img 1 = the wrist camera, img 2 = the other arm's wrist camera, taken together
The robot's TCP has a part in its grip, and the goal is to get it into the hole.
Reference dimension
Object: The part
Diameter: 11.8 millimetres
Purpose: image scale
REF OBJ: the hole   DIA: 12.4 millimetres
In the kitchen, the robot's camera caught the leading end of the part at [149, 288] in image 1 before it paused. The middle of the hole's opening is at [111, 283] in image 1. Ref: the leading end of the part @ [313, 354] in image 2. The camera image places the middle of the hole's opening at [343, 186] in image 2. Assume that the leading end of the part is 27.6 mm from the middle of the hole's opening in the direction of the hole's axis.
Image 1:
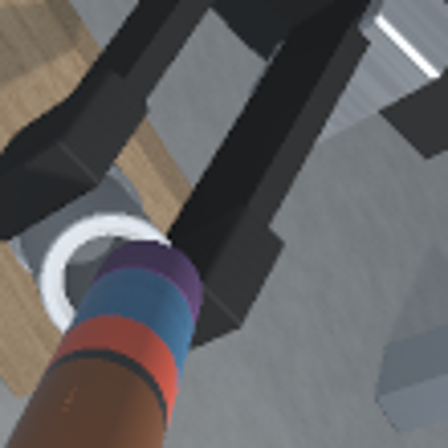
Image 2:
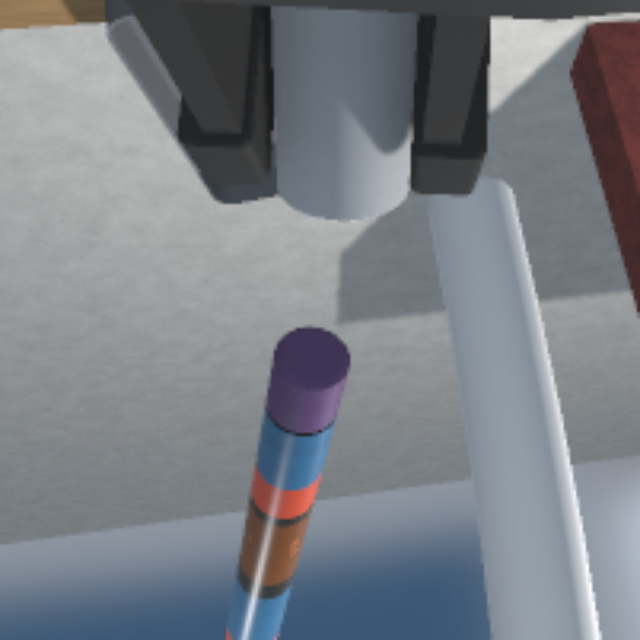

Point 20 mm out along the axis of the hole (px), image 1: [134, 322]
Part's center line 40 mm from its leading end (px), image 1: [103, 403]
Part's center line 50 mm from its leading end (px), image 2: [279, 508]
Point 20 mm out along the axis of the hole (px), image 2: [342, 297]
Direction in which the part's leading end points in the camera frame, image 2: [0.20, -0.68, -0.71]
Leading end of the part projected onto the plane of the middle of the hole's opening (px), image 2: [311, 202]
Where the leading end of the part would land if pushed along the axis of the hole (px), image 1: [114, 238]
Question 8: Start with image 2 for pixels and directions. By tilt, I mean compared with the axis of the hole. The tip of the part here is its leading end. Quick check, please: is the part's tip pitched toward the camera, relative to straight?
Yes
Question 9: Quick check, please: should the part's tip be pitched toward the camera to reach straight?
No
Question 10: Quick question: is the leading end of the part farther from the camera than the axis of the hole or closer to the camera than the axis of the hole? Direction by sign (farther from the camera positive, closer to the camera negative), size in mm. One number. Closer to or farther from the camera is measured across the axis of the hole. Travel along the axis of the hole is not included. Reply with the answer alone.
-4
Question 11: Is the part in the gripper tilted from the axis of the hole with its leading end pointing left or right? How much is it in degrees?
Right, 8 deg
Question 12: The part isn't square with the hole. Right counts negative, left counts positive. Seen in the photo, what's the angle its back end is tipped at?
8°
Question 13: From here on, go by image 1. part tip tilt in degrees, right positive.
15
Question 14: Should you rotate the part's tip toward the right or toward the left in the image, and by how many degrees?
Toward the left, 15°
